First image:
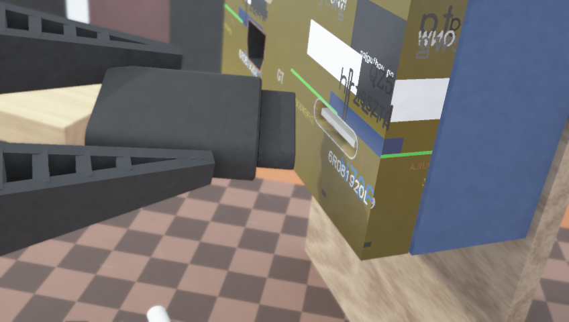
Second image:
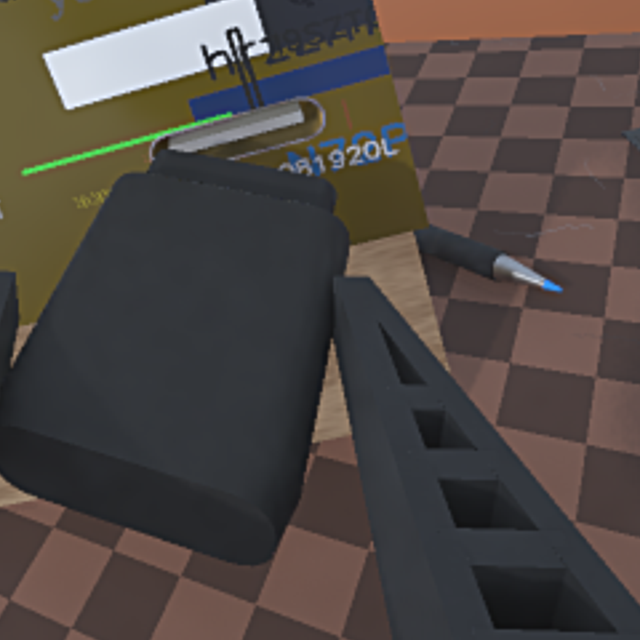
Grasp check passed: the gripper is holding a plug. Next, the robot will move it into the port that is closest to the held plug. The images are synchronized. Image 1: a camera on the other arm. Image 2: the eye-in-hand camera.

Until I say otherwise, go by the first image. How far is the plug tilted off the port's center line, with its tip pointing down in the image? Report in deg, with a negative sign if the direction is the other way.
+8
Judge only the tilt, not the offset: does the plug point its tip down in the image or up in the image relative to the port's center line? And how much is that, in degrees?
Down, 8°
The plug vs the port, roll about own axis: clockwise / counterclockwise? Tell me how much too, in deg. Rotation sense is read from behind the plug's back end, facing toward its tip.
Clockwise, 18°
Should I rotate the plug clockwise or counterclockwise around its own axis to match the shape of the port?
Counterclockwise
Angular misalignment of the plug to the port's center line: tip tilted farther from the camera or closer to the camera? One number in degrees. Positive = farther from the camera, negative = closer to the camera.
-17
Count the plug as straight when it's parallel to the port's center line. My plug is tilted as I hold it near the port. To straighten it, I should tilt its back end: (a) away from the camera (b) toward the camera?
b
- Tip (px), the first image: (294, 129)
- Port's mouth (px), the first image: (334, 127)
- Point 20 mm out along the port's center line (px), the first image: (264, 131)
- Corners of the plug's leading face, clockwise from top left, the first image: (295, 88), (295, 156), (292, 174), (292, 106)
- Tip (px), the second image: (242, 178)
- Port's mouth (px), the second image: (236, 136)
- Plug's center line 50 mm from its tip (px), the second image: (124, 493)
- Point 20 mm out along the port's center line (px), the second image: (247, 214)
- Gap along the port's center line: 1.17 cm
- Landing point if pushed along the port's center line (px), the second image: (236, 136)
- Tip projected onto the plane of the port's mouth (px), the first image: (334, 127)
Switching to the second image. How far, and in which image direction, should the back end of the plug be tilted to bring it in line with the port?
19° to the right
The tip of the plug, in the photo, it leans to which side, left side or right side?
right
